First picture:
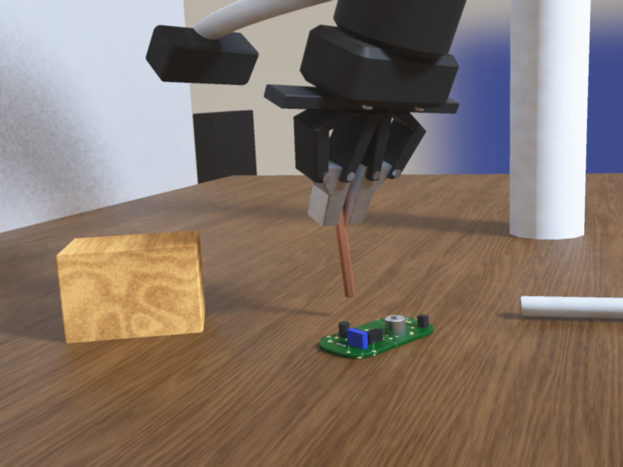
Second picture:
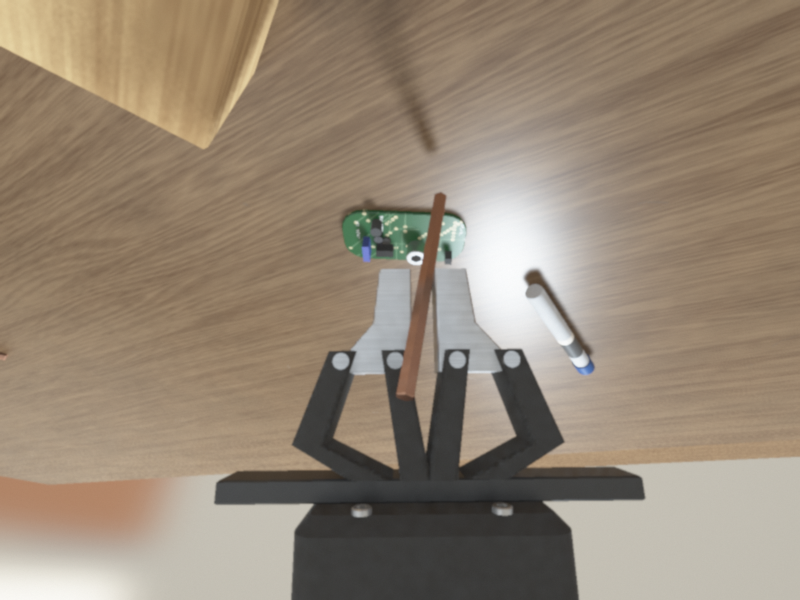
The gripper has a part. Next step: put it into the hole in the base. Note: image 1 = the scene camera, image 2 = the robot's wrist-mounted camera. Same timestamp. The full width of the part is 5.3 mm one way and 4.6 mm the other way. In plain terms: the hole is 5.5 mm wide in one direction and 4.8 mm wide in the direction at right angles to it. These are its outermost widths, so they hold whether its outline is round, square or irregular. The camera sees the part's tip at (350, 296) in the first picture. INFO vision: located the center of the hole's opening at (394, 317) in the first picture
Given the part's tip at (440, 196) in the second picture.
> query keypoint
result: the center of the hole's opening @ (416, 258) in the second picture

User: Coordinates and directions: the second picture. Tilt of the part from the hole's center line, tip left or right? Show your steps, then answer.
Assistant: Tip at (440, 196)
50 mm back along its center line: (422, 300)
If it were straight, that would be at (441, 302)
The difference has a component of 19.6 px left
At about 3.26 px/mm, that's 19.6 / 3.26 = 6.0 mm
Its rear end leans asin(6.0 / 50) = 7° that way, so its tip points right
Answer: right
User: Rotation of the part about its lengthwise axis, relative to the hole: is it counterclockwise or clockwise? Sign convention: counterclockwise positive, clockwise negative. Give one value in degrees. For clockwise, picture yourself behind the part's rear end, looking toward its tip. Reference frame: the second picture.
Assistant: 0
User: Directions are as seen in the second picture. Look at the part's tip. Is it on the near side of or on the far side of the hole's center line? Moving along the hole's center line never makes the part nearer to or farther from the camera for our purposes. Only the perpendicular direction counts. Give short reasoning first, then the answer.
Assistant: The second picture: tip at (440, 196), hole at (416, 258)
The first picture: tip at (350, 296), hole at (394, 317)
Let g be the gap along the axis, d the offset away from the second picture's camera, and s the offset to the right in the second picture
s ≈ 9.7 mm
In the second picture it looks -24.0 mm out along the axis: 0.74 g + 0.67 d - 0.02 s = -24.0
In the first picture it looks 11.2 mm out along the axis: 0.95 g - 0.19 d + 0.23 s = 11.2
Solving: g = 1.9 mm, d = -37.6 mm
Answer: near side
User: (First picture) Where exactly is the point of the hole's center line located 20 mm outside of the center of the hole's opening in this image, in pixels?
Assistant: (393, 275)
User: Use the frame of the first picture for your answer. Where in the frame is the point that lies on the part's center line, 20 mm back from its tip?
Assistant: (345, 258)
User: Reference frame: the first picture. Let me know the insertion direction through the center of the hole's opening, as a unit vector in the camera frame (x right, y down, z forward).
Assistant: [0.05, 0.98, 0.18]
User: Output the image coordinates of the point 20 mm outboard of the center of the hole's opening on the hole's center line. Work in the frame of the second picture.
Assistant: (414, 292)
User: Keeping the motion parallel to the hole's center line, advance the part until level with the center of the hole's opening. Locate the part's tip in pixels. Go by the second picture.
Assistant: (440, 194)
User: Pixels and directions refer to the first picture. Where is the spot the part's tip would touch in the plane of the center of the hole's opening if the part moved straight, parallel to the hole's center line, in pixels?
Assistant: (350, 299)
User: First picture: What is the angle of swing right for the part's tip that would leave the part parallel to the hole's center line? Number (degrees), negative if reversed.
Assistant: -5
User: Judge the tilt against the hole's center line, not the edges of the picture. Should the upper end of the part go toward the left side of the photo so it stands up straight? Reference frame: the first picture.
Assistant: No
